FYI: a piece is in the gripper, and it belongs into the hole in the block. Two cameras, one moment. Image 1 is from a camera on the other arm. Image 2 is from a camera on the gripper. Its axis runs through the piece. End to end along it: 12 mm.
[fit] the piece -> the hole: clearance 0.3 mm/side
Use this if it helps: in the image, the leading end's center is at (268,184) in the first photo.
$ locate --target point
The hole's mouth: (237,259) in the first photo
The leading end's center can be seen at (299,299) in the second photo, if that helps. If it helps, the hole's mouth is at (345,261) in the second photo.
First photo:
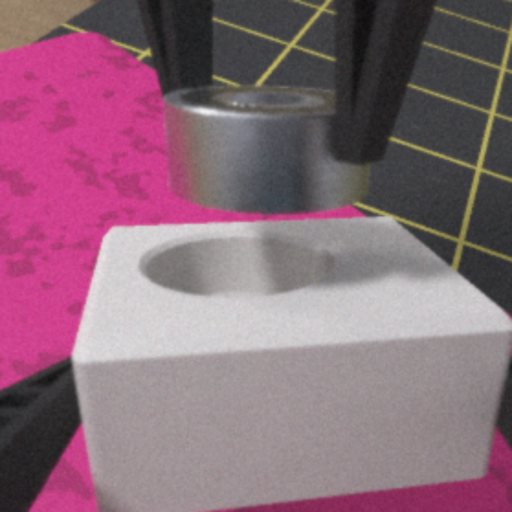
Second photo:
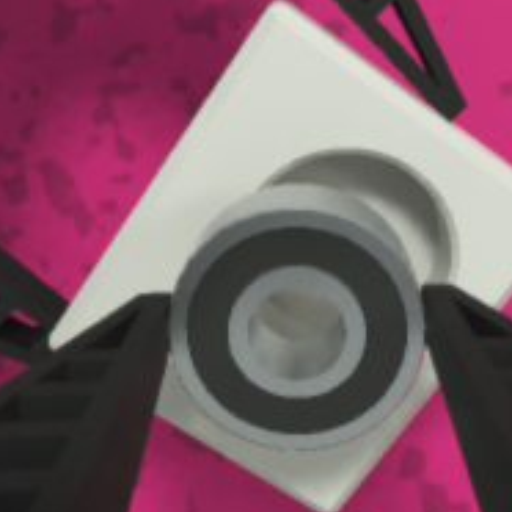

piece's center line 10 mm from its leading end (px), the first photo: (269,114)
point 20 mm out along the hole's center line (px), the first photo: (234,134)
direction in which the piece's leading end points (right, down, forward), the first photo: [-0.03, 0.88, 0.48]
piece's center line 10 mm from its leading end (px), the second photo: (297,327)
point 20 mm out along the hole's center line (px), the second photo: (355,311)
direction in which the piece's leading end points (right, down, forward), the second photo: [0.01, -0.29, 0.96]
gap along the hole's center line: 13.5 mm
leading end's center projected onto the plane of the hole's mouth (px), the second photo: (298,266)
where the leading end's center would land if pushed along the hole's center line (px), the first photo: (268,268)

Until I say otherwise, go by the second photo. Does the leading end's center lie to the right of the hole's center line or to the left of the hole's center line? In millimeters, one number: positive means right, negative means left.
-6.8

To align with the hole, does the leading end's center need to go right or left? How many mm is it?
6.8 mm right

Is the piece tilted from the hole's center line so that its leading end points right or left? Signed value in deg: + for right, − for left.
+2

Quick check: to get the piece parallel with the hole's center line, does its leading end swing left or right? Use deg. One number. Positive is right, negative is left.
-2
